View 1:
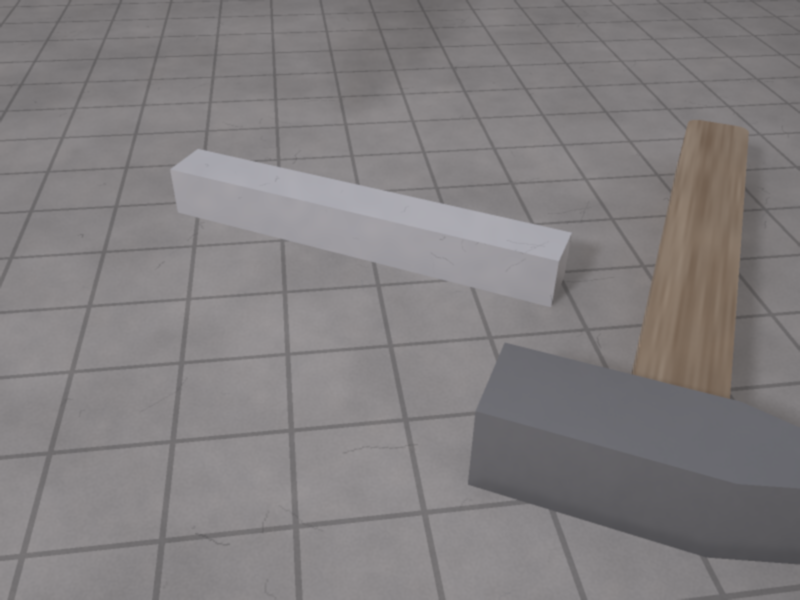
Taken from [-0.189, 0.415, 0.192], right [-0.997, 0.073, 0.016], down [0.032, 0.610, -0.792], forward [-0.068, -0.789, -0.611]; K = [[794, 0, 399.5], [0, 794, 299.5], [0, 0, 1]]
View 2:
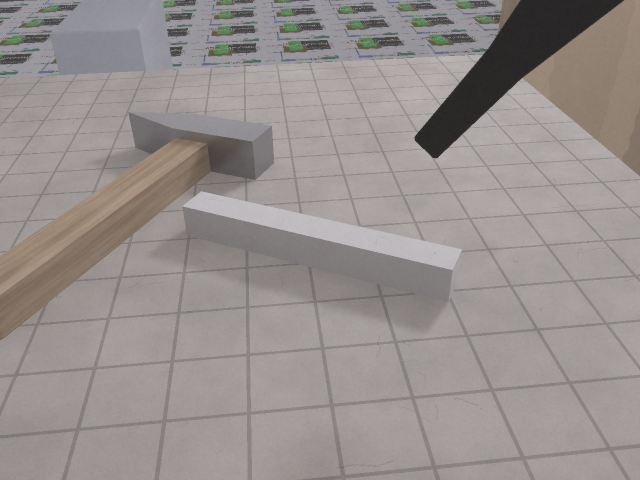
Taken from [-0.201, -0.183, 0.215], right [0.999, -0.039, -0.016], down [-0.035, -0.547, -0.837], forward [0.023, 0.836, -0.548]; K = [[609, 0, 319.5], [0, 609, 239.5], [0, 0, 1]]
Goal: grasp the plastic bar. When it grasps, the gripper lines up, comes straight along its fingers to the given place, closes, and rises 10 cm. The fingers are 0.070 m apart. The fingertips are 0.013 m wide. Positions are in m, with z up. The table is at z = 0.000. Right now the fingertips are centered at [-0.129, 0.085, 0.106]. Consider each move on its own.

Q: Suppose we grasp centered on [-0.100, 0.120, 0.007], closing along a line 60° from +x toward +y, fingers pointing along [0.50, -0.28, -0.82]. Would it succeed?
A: No

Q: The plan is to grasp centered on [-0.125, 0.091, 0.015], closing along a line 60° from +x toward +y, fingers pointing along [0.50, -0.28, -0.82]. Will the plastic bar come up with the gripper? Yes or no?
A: Yes

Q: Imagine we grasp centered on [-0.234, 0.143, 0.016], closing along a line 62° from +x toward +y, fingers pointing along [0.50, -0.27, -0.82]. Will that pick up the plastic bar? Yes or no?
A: Yes

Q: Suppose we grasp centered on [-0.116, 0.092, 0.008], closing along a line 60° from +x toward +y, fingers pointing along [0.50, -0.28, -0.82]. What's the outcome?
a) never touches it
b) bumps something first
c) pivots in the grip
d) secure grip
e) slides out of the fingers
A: d

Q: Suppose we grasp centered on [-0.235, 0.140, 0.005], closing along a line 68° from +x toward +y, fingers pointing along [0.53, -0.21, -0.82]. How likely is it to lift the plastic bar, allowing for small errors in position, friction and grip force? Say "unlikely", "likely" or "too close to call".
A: likely

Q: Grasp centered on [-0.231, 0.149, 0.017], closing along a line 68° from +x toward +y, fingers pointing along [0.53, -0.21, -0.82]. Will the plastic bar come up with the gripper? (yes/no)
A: yes

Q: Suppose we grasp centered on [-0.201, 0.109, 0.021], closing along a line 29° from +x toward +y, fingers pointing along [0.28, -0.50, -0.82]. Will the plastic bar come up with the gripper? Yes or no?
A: No

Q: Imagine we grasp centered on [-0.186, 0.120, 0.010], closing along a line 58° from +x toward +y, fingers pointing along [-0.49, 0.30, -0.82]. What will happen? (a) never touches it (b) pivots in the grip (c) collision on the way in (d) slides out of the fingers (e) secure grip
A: e
